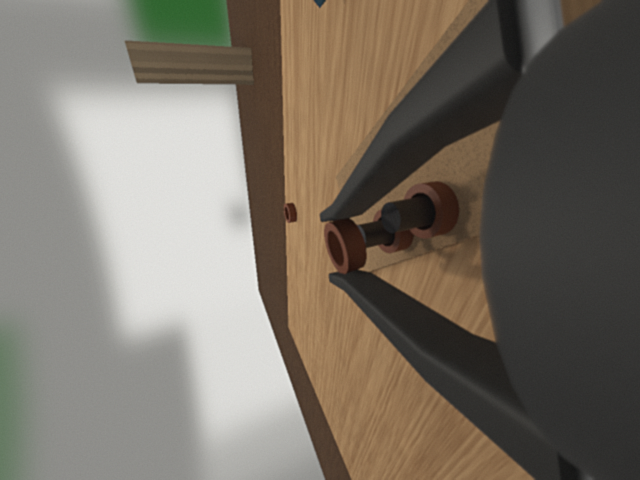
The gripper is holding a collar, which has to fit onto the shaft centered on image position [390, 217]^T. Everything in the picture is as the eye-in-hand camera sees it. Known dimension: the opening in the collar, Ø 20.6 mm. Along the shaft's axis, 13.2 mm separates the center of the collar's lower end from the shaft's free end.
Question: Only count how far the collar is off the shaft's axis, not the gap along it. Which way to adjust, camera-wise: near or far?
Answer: Near.

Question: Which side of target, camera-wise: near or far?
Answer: Far.

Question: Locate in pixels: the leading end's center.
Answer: (353, 242)

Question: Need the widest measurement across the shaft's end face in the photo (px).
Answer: 31

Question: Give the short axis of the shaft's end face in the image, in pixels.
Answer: 19

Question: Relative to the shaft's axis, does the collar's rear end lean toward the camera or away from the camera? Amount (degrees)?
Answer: 3.9 degrees away

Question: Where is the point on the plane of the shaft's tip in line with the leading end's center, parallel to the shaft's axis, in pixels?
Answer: (372, 238)

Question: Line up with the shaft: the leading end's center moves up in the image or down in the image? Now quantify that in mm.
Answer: 9 mm up

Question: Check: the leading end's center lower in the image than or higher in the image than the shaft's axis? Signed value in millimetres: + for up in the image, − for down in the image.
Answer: -9

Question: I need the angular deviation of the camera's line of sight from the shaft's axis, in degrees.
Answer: 53.9

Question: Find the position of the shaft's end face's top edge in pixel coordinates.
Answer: (386, 202)

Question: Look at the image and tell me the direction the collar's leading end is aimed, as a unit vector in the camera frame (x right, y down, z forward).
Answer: [0.91, -0.28, 0.29]

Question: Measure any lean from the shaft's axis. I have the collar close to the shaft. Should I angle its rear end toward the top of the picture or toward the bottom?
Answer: Top

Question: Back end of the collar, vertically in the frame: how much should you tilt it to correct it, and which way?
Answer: 4.8°, up

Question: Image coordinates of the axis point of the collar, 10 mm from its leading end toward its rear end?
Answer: (337, 247)

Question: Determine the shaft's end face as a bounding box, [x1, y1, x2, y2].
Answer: [380, 202, 400, 232]
